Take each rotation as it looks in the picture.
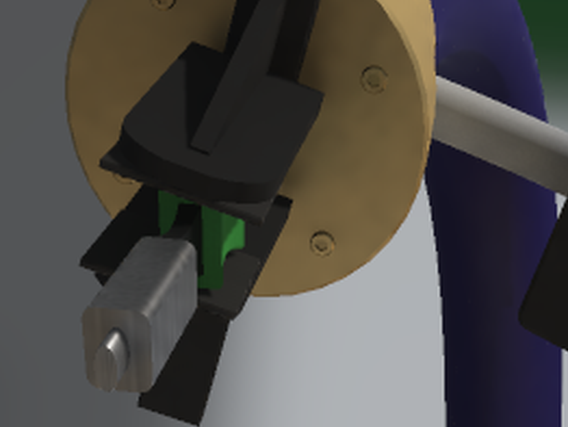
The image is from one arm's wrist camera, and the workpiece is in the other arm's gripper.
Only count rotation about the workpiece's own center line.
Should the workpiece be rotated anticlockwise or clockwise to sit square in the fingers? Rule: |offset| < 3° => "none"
Clockwise

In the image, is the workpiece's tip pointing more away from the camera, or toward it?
Toward

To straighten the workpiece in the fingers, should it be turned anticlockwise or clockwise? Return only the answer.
Clockwise
